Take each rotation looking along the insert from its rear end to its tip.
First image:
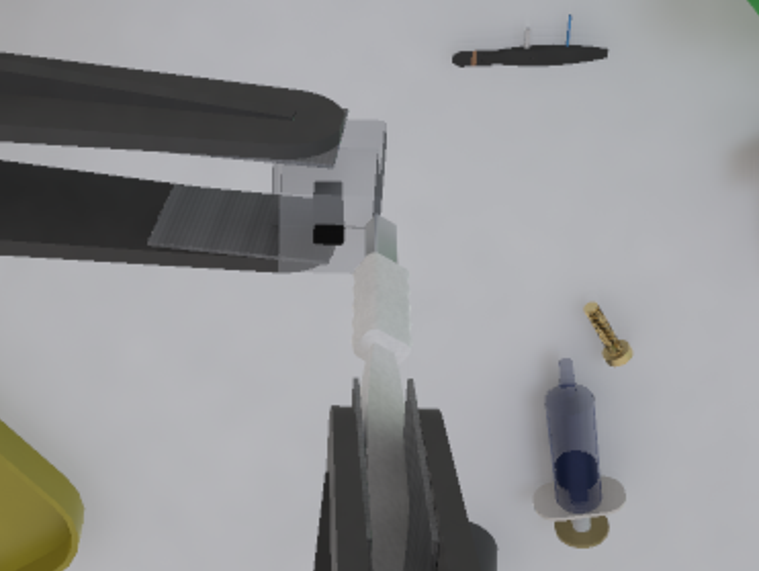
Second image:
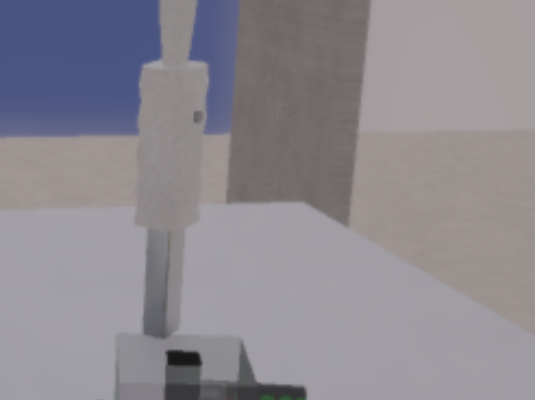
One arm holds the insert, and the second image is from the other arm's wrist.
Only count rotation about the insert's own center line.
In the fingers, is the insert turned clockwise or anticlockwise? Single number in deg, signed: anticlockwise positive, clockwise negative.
-31
